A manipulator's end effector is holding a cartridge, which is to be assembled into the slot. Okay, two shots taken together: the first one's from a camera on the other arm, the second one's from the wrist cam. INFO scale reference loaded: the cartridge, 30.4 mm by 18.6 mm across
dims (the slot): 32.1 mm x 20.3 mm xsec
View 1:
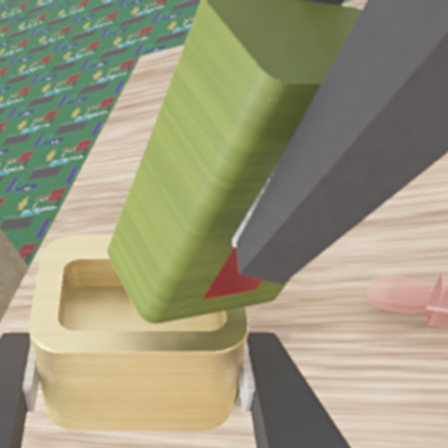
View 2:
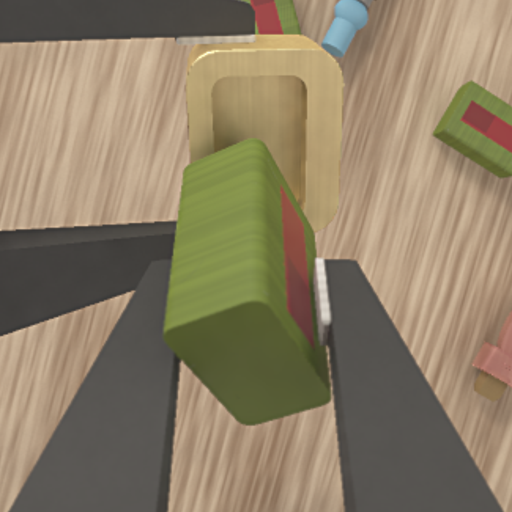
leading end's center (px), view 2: (251, 205)
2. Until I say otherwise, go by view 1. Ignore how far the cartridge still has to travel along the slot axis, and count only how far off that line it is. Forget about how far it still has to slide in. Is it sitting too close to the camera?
Yes
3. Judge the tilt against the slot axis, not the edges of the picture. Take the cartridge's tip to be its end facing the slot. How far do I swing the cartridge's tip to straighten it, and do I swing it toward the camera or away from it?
3°, toward the camera
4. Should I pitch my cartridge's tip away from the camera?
No.
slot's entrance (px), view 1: (141, 292)
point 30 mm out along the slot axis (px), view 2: (274, 196)
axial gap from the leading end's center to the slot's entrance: 8 mm
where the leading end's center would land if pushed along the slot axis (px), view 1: (191, 302)
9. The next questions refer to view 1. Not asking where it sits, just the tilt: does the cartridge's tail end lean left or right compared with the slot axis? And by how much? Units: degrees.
18° right
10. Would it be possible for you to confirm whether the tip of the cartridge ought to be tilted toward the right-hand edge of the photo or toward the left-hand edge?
It ought to be tilted toward the right-hand edge.
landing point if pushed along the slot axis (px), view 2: (249, 194)
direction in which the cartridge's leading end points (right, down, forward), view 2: [-0.03, -0.71, 0.70]
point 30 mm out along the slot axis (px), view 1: (142, 157)
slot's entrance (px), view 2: (260, 151)
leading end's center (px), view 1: (194, 273)
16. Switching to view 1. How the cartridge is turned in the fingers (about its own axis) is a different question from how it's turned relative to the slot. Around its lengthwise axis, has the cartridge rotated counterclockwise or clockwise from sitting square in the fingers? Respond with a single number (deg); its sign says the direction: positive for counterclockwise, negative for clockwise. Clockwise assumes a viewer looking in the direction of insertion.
26
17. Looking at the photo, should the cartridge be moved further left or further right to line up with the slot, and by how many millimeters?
Further left, 10 mm
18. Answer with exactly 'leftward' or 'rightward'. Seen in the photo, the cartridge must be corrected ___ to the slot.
leftward
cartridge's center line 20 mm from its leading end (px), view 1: (241, 190)
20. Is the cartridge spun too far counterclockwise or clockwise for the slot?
Counterclockwise
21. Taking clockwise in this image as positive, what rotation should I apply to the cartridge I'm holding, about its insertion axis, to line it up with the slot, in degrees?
+26°
